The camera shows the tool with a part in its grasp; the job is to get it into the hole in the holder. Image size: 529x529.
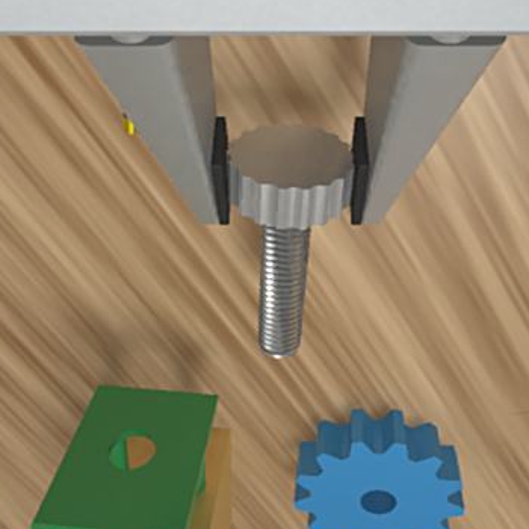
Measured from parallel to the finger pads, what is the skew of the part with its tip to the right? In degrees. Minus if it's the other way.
-3
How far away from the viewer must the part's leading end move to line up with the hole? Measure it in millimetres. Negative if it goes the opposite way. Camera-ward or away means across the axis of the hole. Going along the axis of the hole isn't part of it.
-2.7
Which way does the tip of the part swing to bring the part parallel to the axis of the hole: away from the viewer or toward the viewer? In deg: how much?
toward, 6°
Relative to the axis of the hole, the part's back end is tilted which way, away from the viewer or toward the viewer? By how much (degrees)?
toward, 6°
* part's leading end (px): (279, 342)
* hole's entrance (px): (132, 449)
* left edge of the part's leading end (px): (258, 344)
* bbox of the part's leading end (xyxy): [258, 327, 299, 359]
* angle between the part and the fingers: 20°
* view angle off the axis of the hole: 41°
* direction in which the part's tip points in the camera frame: [-0.06, 0.84, 0.54]
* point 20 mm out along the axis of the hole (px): (125, 385)
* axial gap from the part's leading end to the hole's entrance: 26.5 mm
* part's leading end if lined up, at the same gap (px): (122, 362)
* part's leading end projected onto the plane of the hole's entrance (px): (276, 426)
